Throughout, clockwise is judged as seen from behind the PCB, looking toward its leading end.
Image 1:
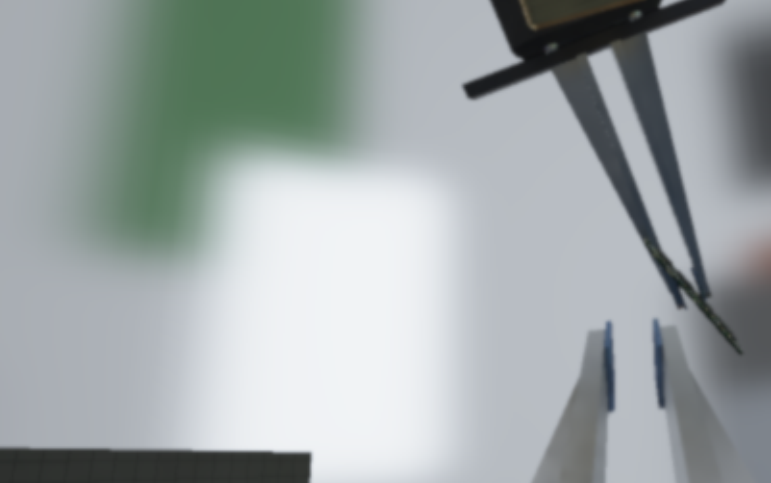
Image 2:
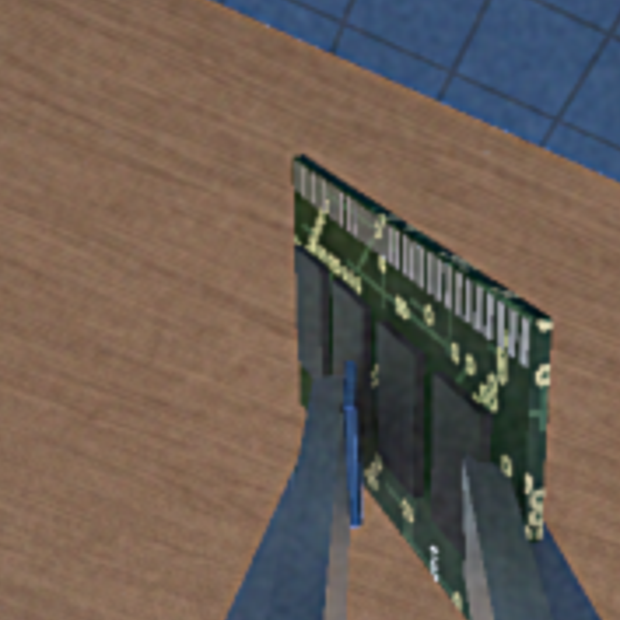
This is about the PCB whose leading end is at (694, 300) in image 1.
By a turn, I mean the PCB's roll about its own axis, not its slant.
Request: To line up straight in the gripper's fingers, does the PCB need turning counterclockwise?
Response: Yes
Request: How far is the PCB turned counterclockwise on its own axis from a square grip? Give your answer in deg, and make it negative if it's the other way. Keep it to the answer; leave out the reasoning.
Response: -19.7
